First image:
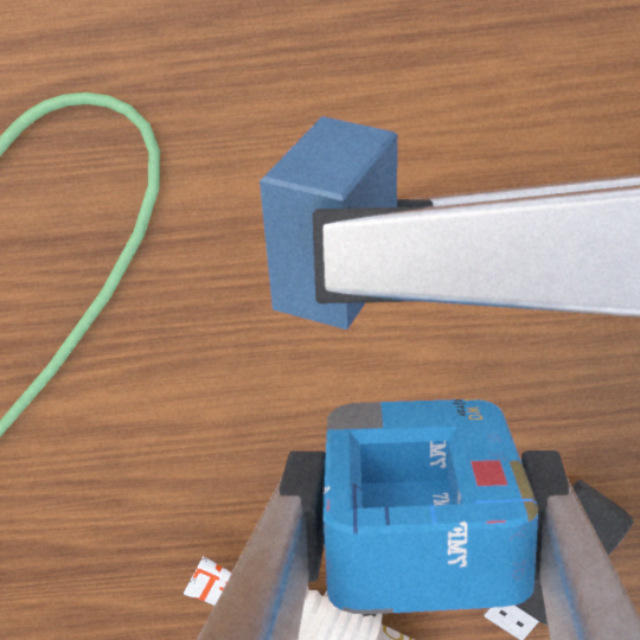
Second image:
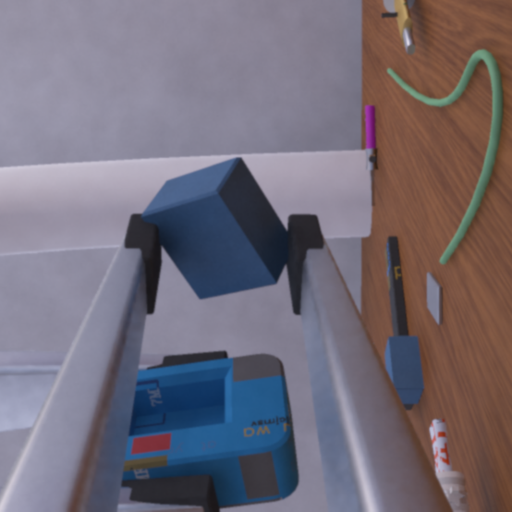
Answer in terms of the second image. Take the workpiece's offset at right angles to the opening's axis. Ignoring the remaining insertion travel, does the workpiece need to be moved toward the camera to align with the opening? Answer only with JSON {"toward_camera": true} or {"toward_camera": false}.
{"toward_camera": true}
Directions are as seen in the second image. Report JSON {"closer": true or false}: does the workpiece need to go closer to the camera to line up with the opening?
{"closer": true}
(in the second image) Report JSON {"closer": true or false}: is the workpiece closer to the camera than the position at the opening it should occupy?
{"closer": false}
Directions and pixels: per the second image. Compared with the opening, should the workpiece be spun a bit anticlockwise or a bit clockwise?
anticlockwise
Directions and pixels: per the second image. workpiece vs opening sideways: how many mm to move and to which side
25.0 mm, left
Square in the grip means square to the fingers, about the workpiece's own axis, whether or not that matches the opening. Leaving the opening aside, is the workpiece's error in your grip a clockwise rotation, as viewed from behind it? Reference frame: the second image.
Yes
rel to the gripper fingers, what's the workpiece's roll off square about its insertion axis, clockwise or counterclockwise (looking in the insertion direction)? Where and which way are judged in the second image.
clockwise
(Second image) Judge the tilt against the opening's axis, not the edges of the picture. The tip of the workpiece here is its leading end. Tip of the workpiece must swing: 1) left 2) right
1
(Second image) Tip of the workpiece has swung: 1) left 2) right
2
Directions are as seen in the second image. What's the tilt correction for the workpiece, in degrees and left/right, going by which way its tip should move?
20° left
